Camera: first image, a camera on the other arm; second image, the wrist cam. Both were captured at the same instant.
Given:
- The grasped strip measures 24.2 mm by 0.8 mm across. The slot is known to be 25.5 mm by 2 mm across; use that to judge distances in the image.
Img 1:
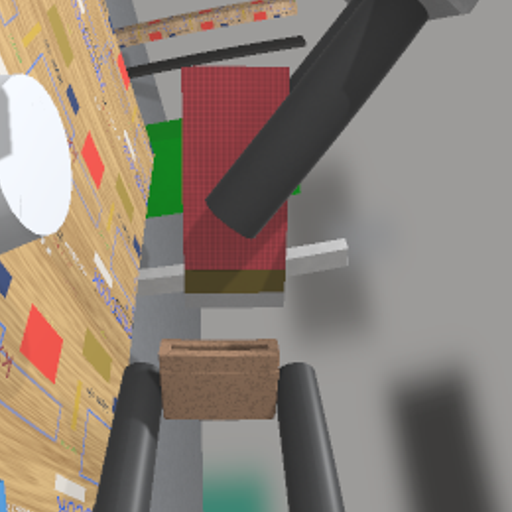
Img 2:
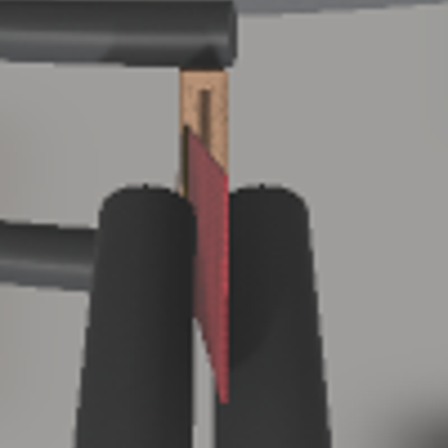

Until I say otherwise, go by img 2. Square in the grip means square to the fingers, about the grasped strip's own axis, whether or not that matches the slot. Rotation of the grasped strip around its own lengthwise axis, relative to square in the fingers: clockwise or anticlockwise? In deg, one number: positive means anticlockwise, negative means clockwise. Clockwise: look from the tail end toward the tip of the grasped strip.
0

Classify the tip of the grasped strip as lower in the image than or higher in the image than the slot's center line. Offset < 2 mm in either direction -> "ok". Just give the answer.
lower

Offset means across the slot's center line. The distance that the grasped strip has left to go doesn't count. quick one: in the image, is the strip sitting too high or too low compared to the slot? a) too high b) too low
b

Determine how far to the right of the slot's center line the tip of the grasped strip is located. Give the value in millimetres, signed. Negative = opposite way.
-3.7

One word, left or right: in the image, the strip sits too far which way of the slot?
left

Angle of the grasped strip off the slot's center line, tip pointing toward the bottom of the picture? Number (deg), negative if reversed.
0

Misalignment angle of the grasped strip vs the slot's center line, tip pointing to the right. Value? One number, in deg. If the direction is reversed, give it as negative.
-3

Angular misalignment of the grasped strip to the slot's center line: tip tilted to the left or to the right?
left

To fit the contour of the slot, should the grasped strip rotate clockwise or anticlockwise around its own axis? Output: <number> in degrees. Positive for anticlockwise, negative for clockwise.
0

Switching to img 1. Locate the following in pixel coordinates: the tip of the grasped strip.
[234, 307]

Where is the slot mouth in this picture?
[219, 347]

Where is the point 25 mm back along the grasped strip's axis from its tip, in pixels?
[235, 208]

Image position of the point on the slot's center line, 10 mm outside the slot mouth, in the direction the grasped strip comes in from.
[219, 315]

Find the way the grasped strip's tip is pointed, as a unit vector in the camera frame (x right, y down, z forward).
[0.00, 0.99, 0.12]

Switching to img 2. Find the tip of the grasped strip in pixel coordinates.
[184, 198]

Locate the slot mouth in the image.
[204, 163]

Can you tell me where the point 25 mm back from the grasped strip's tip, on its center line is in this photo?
[198, 230]

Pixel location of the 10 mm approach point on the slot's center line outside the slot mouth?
[207, 171]

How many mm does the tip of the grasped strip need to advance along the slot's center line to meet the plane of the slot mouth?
14.5 mm

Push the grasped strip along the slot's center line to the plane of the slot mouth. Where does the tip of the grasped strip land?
[182, 184]

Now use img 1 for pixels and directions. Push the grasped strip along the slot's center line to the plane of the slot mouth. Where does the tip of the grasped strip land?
[233, 355]

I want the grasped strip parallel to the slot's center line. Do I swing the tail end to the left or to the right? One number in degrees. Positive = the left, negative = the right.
0

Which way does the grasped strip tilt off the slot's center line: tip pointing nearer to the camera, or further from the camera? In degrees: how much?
3° nearer

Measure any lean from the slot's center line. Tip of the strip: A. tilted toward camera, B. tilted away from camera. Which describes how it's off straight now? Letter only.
A
